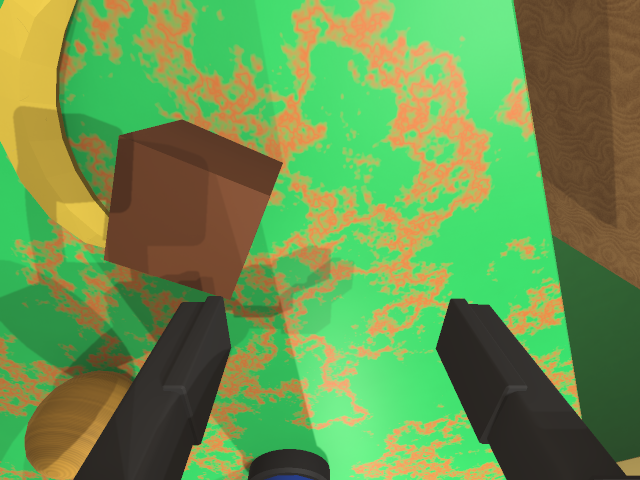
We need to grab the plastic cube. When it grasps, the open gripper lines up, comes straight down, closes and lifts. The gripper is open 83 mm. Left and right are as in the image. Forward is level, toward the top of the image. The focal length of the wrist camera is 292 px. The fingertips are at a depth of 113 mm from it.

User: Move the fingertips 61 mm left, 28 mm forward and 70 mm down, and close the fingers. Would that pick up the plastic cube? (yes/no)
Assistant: yes

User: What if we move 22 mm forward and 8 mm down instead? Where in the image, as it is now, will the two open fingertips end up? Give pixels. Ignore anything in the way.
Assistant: (224, 263) and (444, 265)

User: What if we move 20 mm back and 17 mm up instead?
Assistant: (223, 397) and (448, 397)

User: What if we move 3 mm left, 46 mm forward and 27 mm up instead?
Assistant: (153, 256) and (509, 260)

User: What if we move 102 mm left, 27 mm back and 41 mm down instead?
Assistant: (65, 308) and (219, 310)

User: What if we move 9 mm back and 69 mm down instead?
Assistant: (259, 253) and (395, 254)

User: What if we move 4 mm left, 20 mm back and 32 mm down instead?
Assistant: (241, 307) and (402, 308)

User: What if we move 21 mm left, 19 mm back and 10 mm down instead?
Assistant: (191, 340) and (378, 341)
